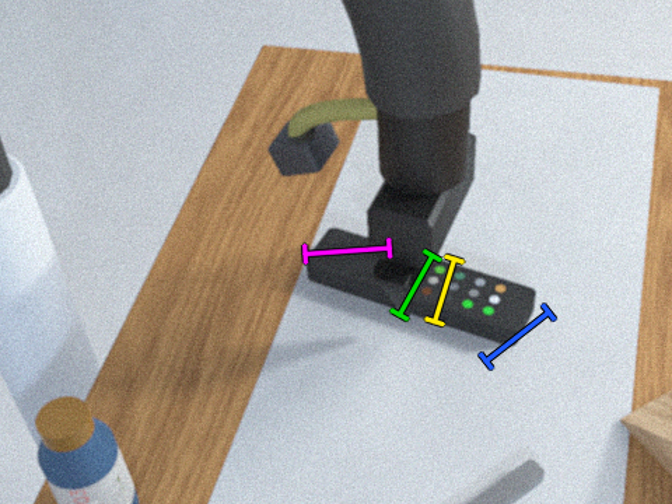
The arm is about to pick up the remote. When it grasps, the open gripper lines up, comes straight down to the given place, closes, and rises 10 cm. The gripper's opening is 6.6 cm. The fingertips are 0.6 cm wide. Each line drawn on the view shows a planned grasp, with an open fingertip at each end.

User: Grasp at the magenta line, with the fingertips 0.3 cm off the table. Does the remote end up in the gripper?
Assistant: No
